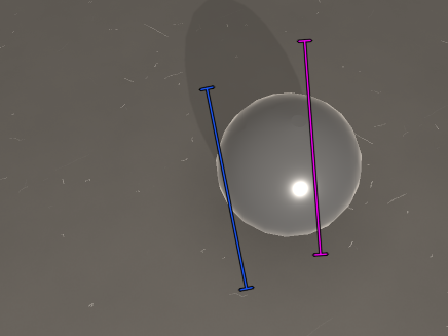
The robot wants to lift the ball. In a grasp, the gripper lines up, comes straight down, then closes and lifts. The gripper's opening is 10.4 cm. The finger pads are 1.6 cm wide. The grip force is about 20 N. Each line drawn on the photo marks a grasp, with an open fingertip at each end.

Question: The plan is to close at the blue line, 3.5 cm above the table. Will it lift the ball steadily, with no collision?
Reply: No
